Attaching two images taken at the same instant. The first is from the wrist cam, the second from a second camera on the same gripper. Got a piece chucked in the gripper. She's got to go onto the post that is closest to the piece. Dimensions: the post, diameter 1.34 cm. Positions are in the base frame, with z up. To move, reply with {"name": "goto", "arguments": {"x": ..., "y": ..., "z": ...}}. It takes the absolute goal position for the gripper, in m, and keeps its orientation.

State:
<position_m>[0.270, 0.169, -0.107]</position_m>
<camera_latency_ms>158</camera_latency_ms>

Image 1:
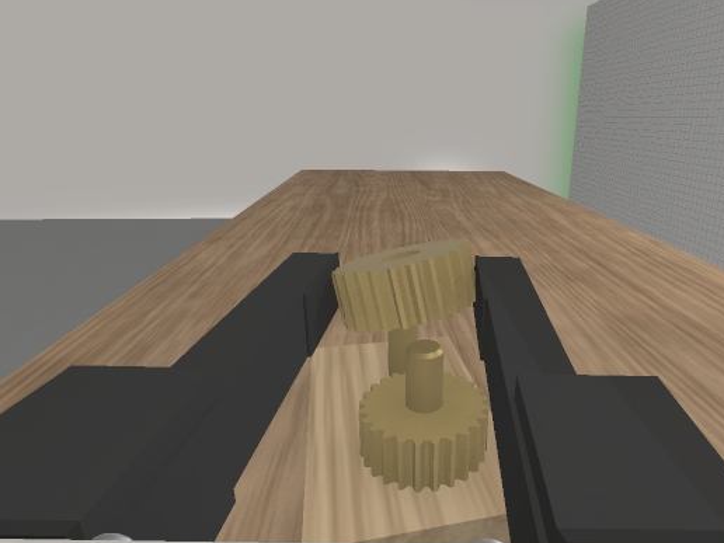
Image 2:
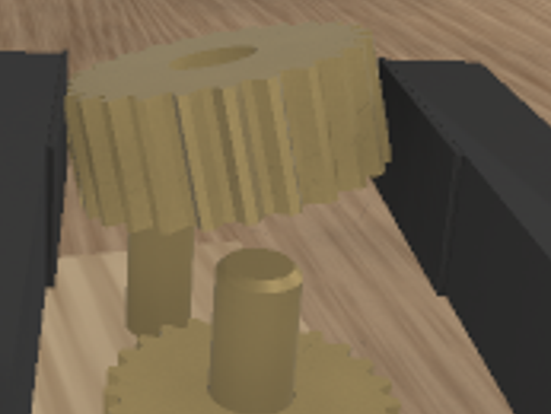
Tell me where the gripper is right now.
[0.270, 0.169, -0.107]
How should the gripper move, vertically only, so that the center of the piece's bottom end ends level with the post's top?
{"name": "goto", "arguments": {"x": 0.270, "y": 0.169, "z": -0.121}}
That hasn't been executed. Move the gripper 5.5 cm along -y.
{"name": "goto", "arguments": {"x": 0.270, "y": 0.114, "z": -0.107}}
